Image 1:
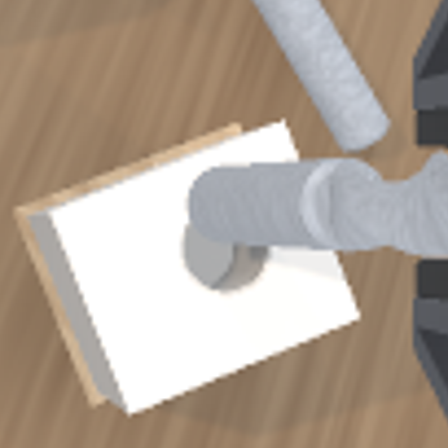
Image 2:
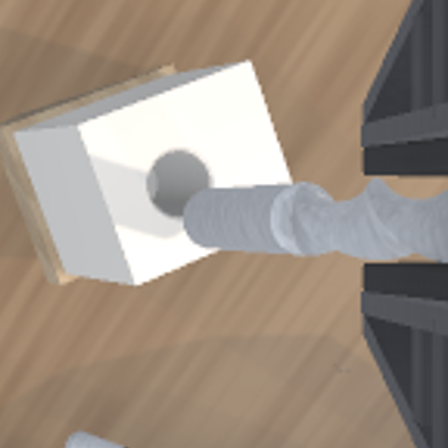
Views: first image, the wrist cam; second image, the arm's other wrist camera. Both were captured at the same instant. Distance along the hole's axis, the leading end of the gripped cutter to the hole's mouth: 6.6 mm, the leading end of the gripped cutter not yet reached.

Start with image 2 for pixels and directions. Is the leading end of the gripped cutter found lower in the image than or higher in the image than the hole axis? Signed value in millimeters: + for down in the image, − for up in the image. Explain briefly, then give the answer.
Leading end at [210, 218], hole at [180, 183]
Gap along the axis ≈ 6.6 mm
Pushed straight in, it lands at [191, 217]
Its miss has a component of 33.8 px down in the image
Scale that way ≈ 7.41 px/mm
Offset = 33.8 / 7.41 = 4.6 mm
So: 4.6

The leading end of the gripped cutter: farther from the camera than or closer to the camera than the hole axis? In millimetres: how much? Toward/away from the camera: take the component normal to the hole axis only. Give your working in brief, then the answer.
Leading end at [210, 218], hole at [180, 183]
Gap along the axis ≈ 6.6 mm
Pushed straight in, it lands at [191, 217]
Its miss has a component of 11.3 px farther from the camera
Scale that way ≈ 6.87 px/mm
Offset = 11.3 / 6.87 = 1.6 mm
So: Farther, 1.6 mm

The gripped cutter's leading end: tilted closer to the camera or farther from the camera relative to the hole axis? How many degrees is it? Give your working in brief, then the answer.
If it were straight, the gripped cutter would be seen about 23° from end-on
It's seen about 16° from end-on
Its rear end leans 23 - 16 = 7° closer to the camera, so its leading end points farther from the camera
So: Farther, 7°

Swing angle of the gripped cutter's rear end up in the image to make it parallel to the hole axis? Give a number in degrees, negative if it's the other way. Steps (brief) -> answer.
Leading end at [210, 218]
50 mm back along its center line: [349, 218]
If it were straight, that would be at [400, 228]
The difference has a component of 9.0 px up in the image
At about 9.9 px/mm, that's 9.0 / 9.9 = 0.9 mm
Its rear end leans asin(0.9 / 50) = 1° that way, so its leading end points down in the image
So: -1
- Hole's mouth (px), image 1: [226, 249]
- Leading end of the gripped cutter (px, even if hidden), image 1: [222, 204]
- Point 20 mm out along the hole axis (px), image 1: [262, 249]
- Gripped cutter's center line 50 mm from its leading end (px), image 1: [404, 204]
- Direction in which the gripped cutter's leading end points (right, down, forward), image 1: [-0.37, 0.00, 0.93]
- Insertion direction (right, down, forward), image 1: [-0.26, 0.02, 0.97]
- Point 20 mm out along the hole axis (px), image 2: [241, 183]
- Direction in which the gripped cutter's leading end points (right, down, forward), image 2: [-0.37, 0.00, 0.93]
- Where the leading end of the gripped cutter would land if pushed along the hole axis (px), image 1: [211, 205]

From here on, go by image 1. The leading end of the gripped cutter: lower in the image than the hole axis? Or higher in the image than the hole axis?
Higher

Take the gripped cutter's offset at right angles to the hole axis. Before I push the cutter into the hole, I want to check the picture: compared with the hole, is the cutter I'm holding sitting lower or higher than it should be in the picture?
higher
